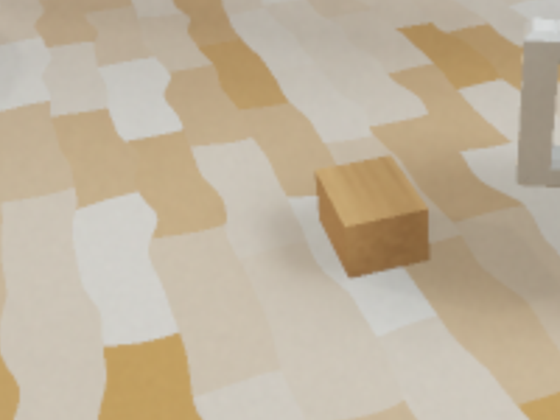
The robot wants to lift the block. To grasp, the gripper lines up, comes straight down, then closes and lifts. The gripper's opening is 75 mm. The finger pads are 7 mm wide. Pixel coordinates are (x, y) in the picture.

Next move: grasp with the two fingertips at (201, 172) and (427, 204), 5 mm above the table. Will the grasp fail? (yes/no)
yes
